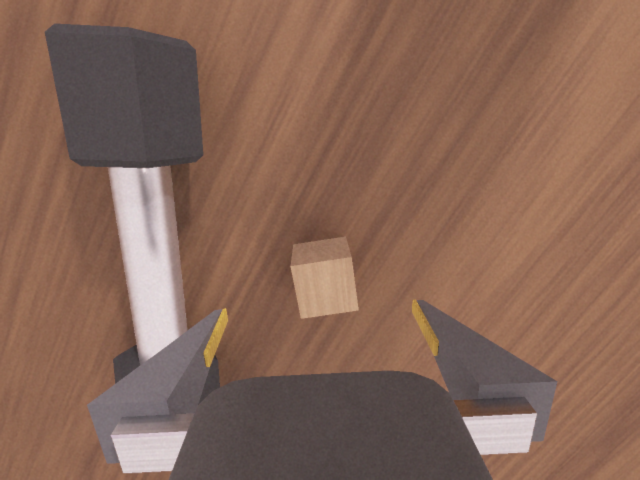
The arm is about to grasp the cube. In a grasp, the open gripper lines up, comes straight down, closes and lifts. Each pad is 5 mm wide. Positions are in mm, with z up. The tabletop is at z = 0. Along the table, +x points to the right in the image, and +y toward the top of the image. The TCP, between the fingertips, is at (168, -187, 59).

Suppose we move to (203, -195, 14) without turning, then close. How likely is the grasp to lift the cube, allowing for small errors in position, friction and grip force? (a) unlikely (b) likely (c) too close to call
a
